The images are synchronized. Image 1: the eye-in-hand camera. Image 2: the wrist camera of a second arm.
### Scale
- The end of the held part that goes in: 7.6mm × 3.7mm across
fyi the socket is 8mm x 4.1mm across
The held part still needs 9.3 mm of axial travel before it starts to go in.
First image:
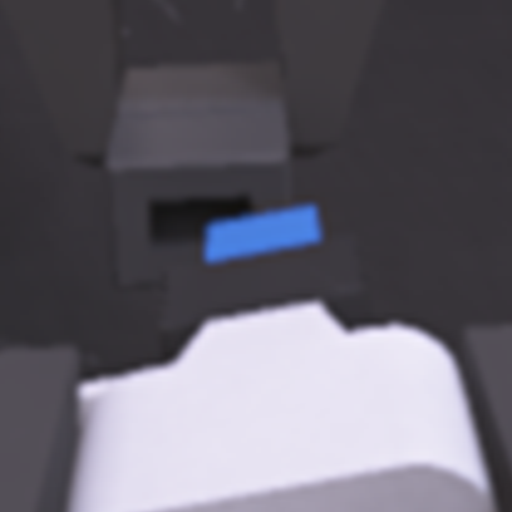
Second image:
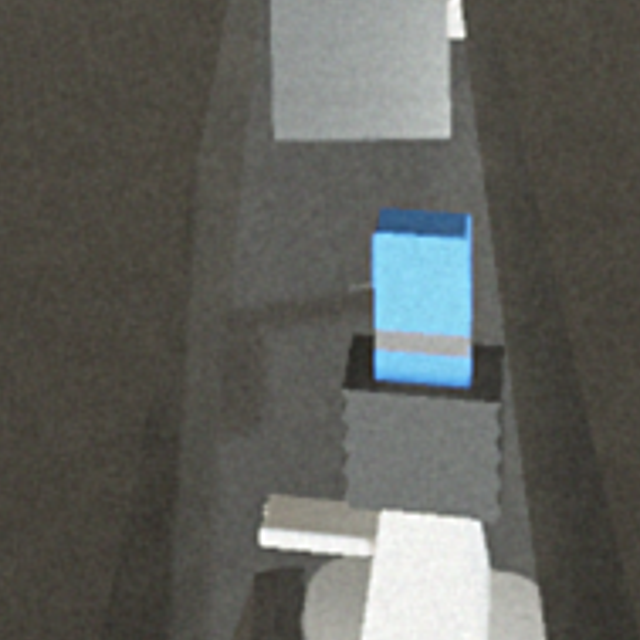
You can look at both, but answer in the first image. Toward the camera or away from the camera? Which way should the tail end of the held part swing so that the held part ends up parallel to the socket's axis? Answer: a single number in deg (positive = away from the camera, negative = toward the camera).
0
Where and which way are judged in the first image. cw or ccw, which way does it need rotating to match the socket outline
cw
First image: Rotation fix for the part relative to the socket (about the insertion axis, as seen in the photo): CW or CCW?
CW
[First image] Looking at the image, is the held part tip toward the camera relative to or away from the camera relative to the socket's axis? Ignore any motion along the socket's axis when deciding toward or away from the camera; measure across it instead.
toward
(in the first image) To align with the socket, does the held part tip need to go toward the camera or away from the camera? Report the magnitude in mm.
away, 1.7 mm
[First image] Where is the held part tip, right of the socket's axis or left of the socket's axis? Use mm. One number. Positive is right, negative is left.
4.8
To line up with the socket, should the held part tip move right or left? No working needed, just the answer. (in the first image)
left
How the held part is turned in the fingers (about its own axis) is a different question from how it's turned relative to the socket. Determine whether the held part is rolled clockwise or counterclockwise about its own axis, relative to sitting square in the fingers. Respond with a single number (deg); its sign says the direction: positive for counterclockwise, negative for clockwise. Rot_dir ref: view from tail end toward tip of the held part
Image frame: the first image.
8
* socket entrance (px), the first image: (200, 223)
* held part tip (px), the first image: (265, 239)
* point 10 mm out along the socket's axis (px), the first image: (198, 264)
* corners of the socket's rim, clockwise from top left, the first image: (146, 199), (251, 194), (254, 246), (149, 251)
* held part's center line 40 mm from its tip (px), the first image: (276, 469)
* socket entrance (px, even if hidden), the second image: (361, 109)
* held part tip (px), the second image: (422, 223)
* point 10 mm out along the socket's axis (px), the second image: (363, 221)
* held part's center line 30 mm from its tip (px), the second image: (426, 551)
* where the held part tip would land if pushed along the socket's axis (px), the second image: (421, 117)
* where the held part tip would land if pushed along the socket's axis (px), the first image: (264, 202)
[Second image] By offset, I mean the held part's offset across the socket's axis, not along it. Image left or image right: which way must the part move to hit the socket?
Image left
